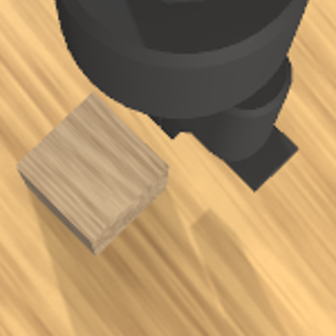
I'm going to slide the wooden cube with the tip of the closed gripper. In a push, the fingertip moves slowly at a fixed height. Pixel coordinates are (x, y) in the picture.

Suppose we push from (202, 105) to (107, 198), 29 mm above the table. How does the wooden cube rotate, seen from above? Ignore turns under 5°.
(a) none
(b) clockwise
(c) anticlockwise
b
